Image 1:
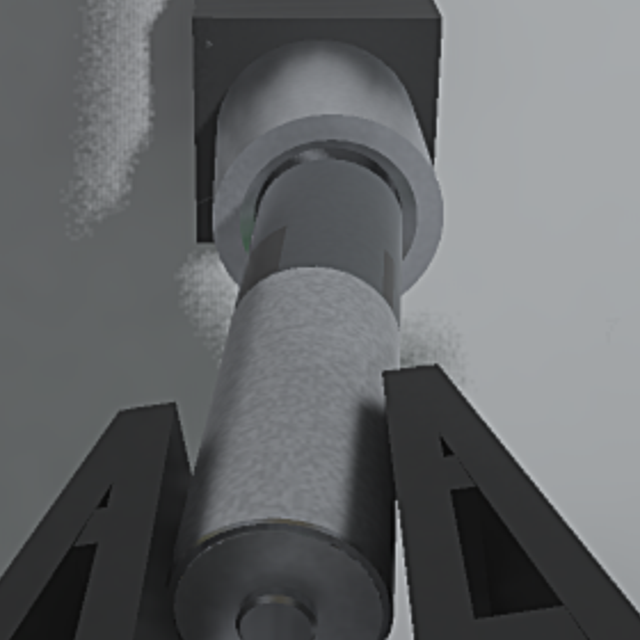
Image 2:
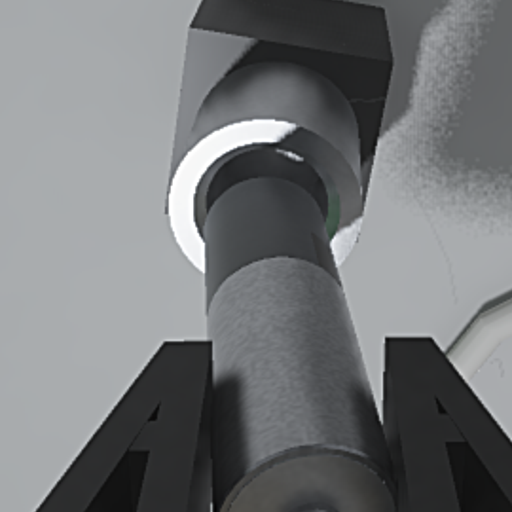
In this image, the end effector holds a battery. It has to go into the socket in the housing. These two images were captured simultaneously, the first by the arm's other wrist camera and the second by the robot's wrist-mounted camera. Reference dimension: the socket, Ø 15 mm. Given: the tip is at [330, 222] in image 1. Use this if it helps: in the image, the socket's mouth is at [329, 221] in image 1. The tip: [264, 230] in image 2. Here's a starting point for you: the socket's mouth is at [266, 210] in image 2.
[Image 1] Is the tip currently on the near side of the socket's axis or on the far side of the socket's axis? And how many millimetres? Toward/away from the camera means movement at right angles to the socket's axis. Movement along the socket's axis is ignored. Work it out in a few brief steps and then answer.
Image 1: tip at [330, 222], socket at [329, 221]
Image 2: tip at [264, 230], socket at [266, 210]
Let g be the gap along the axis, d the offset away from image 1's camera, and s the offset to the right in image 1
s ≈ 0.1 mm
In image 1 it looks 0.1 mm out along the axis: 0.46 g + 0.89 d = 0.1
In image 2 it looks 2.5 mm out along the axis: 0.44 g - 0.89 d + 0.11 s = 2.5
Solving: g = 2.9 mm, d = -1.4 mm
Answer: Near side, 1.4 mm
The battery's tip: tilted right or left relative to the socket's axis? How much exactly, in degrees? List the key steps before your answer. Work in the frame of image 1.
Tip at [330, 222]
50 mm back along its center line: [278, 613]
If it were straight, that would be at [383, 592]
The difference has a component of 107.8 px left
At about 16.35 px/mm, that's 107.8 / 16.35 = 6.6 mm
Its rear end leans asin(6.6 / 50) = 8° that way, so its tip points right
Answer: Right, 8 deg
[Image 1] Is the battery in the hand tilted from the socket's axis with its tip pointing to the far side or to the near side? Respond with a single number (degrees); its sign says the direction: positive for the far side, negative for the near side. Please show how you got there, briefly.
If it were straight, the battery would be seen about 27° from end-on
It's seen about 29° from end-on
Its rear end leans 29 - 27 = 2° to the far side, so its tip points to the near side
Answer: -2
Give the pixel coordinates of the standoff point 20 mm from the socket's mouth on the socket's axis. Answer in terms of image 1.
[344, 326]
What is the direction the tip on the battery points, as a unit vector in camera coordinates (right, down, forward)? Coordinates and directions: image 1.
[0.02, -0.40, 0.92]
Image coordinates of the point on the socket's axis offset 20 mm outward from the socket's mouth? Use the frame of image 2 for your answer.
[254, 294]
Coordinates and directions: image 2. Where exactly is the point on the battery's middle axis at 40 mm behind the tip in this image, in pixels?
[297, 442]
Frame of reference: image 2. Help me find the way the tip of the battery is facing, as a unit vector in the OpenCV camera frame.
[-0.17, -0.34, 0.93]
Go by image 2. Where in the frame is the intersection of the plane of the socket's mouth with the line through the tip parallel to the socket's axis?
[265, 220]
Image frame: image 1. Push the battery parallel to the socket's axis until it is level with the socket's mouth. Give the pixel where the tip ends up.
[328, 209]
